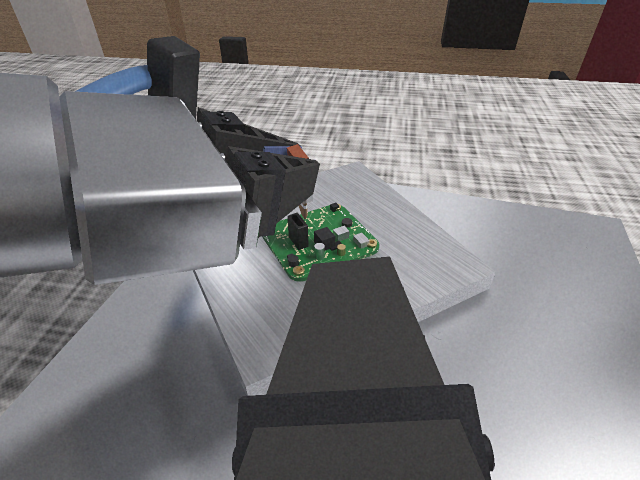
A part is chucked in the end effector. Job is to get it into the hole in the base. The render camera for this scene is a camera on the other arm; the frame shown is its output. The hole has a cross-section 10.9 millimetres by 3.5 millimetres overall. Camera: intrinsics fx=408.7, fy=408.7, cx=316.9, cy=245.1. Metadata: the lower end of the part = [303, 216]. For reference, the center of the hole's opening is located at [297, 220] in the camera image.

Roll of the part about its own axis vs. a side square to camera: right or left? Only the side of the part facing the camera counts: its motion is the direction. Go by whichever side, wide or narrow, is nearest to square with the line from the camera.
Right
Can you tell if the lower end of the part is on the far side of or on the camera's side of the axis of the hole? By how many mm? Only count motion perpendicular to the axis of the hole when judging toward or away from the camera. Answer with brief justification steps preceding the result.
Leading end at [303, 216], hole at [297, 220]
Gap along the axis ≈ 0.6 mm
Pushed straight in, it lands at [303, 217]
Its miss has a component of 2.6 px away from the camera
Scale that way ≈ 1.04 px/mm
Offset = 2.6 / 1.04 = 2.5 mm
Final answer: Far side, 2.5 mm
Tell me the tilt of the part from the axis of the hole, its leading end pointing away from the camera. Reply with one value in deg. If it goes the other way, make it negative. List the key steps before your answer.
Leading end at [303, 216]
30 mm back along its center line: [299, 175]
If it were straight, that would be at [302, 171]
The difference has a component of 2.9 px towards the camera
At about 0.98 px/mm, that's 2.9 / 0.98 = 3.0 mm
Its tail end leans asin(3.0 / 30) = 6° that way, so its leading end points away from the camera
Final answer: 6
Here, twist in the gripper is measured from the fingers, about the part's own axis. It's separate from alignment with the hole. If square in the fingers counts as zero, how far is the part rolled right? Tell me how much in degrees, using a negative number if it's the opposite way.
-3
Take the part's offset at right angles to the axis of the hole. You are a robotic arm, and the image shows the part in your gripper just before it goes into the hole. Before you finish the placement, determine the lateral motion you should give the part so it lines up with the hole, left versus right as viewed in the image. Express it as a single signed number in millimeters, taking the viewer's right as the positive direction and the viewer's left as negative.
-3.8 mm
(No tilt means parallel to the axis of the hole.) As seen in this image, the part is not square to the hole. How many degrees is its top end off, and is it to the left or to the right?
3 degrees, to the left
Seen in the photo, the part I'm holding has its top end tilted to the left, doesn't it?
Yes
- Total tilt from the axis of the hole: 6°
